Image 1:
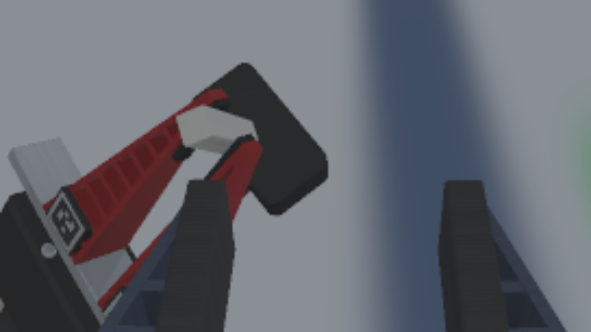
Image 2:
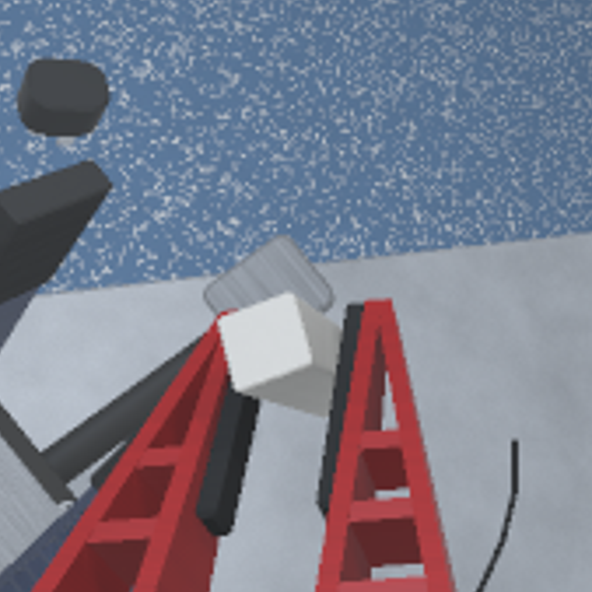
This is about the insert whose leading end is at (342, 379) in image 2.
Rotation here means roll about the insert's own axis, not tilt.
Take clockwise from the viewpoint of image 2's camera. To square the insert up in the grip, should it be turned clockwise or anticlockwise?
Clockwise
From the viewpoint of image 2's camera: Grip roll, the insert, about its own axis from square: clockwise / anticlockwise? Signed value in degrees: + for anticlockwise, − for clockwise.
17
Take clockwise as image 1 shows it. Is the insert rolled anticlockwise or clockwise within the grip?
Clockwise
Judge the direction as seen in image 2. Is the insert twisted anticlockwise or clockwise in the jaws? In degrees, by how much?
17 degrees anticlockwise
